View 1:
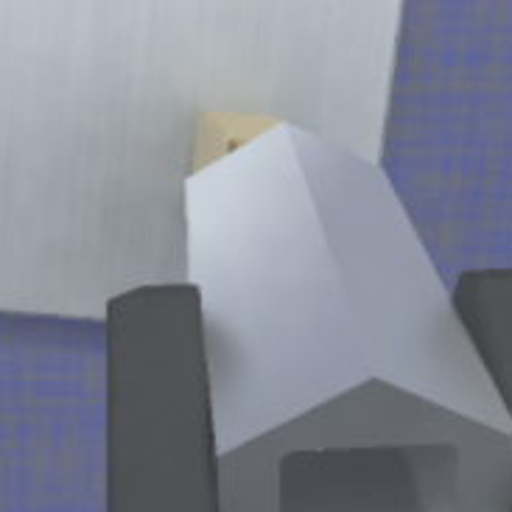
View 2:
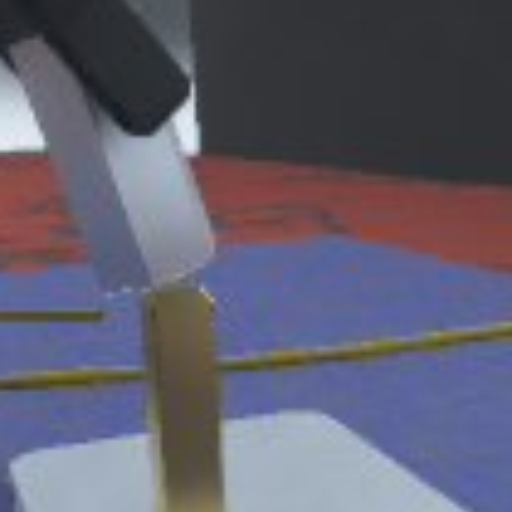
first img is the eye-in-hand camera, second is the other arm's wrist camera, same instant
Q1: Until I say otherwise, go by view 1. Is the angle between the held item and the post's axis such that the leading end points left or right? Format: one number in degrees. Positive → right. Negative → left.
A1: 1
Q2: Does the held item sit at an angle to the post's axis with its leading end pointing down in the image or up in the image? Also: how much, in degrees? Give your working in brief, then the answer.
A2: Leading end at (282, 223)
30 mm back along its center line: (343, 436)
If it were straight, that would be at (359, 311)
The difference has a component of 132.2 px down in the image
At about 15.44 px/mm, that's 132.2 / 15.44 = 8.6 mm
Its tail end leans asin(8.6 / 30) = 17° that way, so its leading end points up in the image
So: 17° up
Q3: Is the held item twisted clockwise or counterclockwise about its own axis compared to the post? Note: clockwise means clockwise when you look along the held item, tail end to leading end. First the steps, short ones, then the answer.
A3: Across its leading end, its midline runs from (187, 228) to (379, 218)
Matched to the post, that would run from (187, 215) to (377, 231)
So it's rolled about 9° counterclockwise
So: counterclockwise
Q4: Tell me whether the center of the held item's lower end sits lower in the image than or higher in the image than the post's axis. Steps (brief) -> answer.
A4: Leading end at (282, 223), post at (278, 197)
Gap along the axis ≈ 2.8 mm
Pushed straight on, it lands at (278, 218)
Its miss has a component of 20.5 px down in the image
Scale that way ≈ 10.98 px/mm
Offset = 20.5 / 10.98 = 1.9 mm
So: lower
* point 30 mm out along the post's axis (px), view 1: (350, 270)
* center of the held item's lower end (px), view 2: (161, 268)
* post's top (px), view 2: (174, 286)
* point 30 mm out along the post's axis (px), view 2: (161, 81)
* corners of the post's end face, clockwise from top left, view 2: (143, 284), (192, 279), (206, 287), (155, 293)
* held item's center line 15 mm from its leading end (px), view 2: (126, 174)
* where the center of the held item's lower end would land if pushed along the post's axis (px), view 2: (162, 287)
